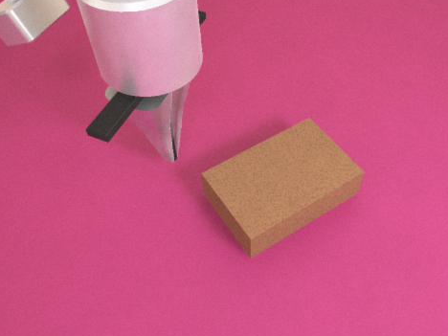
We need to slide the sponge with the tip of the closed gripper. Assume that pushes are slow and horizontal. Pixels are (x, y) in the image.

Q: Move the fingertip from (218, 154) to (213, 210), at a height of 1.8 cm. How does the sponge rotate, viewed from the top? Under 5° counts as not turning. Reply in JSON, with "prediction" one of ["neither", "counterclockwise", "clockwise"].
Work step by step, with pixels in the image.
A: In the image, it goes mostly down.
The center of mass is at (281, 183).
The push's line passes left of the center of mass.
Pushing down, left of the center of mass, turns it counterclockwise.
Answer: {"prediction": "counterclockwise"}
